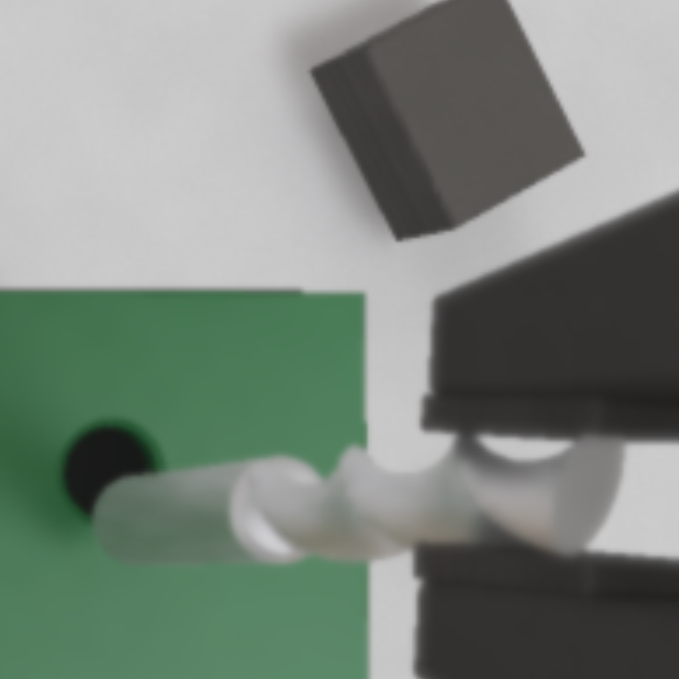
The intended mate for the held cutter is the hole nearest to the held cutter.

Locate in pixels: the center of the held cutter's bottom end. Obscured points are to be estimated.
(133, 521)

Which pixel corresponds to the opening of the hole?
(112, 473)

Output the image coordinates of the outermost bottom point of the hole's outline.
(112, 521)

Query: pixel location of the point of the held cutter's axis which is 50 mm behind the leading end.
(310, 507)

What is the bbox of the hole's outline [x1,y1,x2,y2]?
[65, 425, 158, 521]

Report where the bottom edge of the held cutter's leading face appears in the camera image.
(133, 556)

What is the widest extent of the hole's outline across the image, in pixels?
96 px

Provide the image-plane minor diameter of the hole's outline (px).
93 px

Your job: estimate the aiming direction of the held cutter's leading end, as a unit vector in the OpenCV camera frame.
[-0.30, 0.08, 0.95]

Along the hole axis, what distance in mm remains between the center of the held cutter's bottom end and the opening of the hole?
Unclear from nearly end-on: roughly 6 to 32 mm. A side view would help.

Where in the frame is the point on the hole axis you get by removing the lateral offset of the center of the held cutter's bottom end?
(139, 475)

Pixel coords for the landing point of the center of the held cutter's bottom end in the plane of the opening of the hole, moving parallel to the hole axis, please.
(106, 517)

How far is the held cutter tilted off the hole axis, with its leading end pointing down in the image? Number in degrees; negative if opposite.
+3

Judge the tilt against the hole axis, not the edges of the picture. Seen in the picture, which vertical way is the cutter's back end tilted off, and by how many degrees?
Up, 3°

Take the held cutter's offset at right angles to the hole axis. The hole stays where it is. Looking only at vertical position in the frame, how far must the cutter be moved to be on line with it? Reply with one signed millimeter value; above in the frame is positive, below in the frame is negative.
+4 mm

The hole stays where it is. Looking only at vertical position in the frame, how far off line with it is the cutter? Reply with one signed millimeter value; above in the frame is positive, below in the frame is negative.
-4 mm

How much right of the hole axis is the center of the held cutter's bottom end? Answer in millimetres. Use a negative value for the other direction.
-1

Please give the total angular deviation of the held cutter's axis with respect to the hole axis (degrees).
3°
